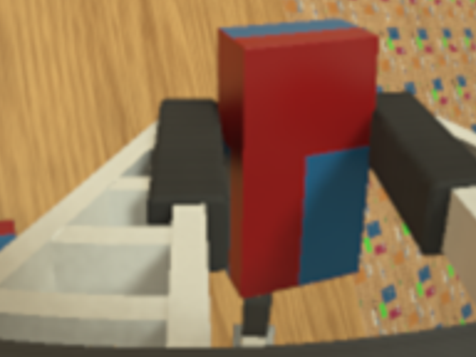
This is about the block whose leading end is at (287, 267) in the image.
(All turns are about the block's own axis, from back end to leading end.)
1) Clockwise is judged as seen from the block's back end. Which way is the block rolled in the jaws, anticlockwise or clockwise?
Anticlockwise
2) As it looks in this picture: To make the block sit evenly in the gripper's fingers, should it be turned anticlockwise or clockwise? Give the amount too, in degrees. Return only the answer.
15 degrees clockwise
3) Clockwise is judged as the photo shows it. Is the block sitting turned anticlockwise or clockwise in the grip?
Anticlockwise
